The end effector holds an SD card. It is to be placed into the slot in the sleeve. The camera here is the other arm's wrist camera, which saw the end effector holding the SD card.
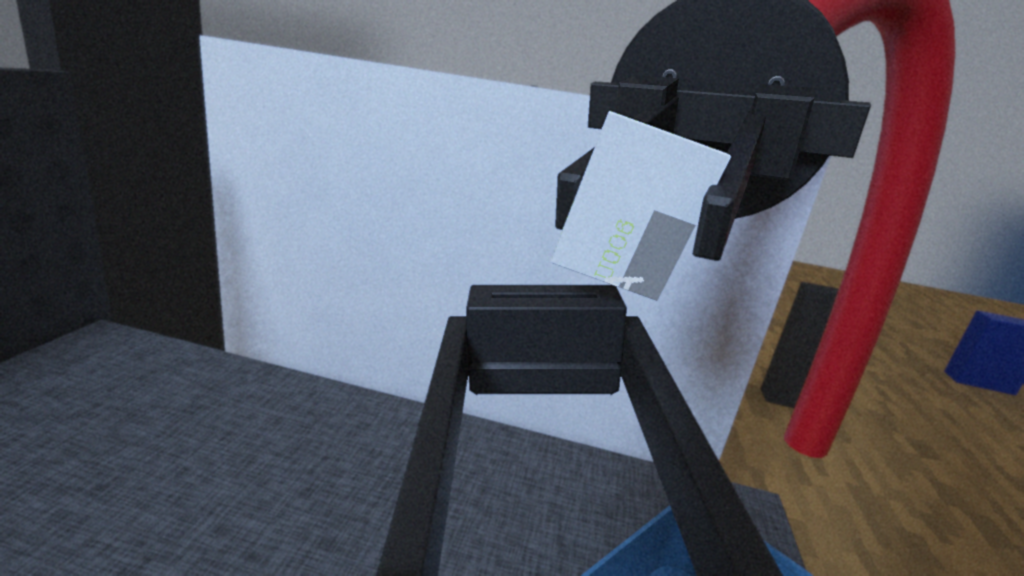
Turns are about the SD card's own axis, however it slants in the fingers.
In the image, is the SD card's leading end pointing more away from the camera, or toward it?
Away

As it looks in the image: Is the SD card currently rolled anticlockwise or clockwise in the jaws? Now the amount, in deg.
20 degrees anticlockwise

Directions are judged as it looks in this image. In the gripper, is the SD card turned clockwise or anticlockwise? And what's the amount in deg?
20 degrees anticlockwise

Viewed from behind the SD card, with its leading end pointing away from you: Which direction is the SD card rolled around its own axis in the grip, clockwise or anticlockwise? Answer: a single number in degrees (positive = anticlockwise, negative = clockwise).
20
